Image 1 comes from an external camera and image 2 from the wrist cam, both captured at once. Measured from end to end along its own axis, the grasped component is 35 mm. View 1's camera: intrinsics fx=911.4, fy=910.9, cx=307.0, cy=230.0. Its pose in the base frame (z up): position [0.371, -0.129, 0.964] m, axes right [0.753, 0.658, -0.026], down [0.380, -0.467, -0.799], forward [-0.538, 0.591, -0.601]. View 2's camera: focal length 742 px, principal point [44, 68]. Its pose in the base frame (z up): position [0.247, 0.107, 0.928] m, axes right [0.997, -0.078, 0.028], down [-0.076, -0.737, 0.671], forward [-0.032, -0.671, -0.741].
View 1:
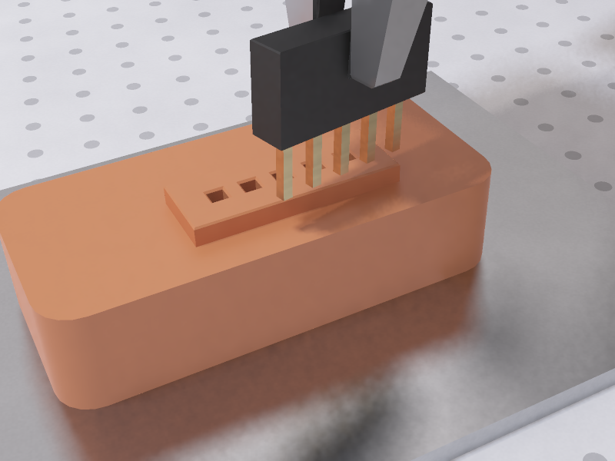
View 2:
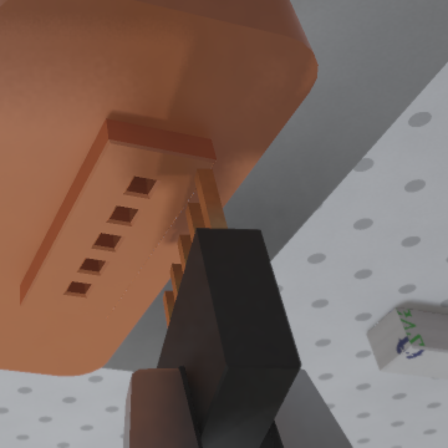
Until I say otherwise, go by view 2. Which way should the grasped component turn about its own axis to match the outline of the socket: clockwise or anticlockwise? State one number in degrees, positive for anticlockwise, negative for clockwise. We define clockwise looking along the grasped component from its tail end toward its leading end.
-14

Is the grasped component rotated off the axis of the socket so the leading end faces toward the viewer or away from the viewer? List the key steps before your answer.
Leading end at [185, 238]
30 mm back along its center line: [220, 413]
If it were straight, that would be at [221, 419]
The difference has a component of 5.5 px toward the viewer
At about 2.98 px/mm, that's 5.5 / 2.98 = 1.8 mm
Its tail end leans asin(1.8 / 30) = 3° that way, so its leading end points away from the viewer
=> away

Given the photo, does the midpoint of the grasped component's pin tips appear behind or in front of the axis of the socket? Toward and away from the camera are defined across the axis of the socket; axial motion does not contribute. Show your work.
View 2: leading end at [185, 238], socket at [108, 242]
View 1: leading end at [340, 171], socket at [283, 174]
Let g be the gap along the axis, d the offset away from view 2's camera, and s the offset to the right in view 2
s ≈ 13.3 mm
In view 2 it looks 0.6 mm out along the axis: 0.83 g + 0.56 d - 0.03 s = 0.6
In view 1 it looks 0.0 mm out along the axis: 0.84 g - 0.43 d - 0.34 s = 0.0
Solving: g = 3.6 mm, d = -3.5 mm
=> in front
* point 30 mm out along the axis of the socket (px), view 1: [276, 52]
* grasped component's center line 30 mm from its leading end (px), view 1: [344, 42]
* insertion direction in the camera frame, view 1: [0.03, 0.80, 0.60]
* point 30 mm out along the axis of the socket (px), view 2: [126, 413]
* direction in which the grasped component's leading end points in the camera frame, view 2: [-0.01, -0.63, 0.78]
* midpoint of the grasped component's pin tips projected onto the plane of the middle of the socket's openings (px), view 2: [181, 221]
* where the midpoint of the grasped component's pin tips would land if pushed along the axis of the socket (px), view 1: [340, 185]

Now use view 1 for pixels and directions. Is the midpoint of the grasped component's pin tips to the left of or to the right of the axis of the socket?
right

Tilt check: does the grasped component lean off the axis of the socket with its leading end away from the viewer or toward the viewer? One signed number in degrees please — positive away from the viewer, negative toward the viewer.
-3

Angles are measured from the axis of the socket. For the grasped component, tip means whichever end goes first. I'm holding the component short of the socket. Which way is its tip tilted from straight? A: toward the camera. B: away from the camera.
A
